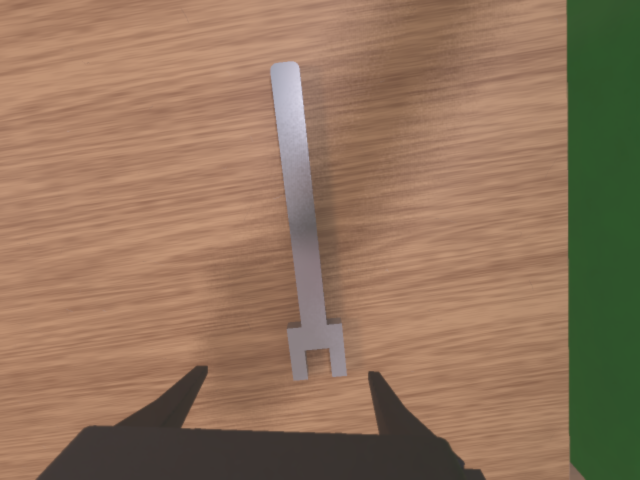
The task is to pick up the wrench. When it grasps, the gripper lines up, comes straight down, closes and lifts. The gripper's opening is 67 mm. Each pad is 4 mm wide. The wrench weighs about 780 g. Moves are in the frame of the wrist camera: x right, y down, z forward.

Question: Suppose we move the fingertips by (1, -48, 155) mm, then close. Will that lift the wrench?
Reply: Yes

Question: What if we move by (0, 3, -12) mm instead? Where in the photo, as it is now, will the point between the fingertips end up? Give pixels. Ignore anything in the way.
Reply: (285, 393)

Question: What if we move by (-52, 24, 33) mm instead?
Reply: (194, 393)

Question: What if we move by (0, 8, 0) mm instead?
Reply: (288, 392)

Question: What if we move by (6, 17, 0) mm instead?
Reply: (303, 412)

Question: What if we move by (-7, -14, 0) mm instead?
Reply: (272, 338)

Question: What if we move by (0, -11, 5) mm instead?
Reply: (289, 341)

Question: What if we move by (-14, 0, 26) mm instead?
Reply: (266, 350)

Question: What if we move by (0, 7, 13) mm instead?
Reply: (290, 374)
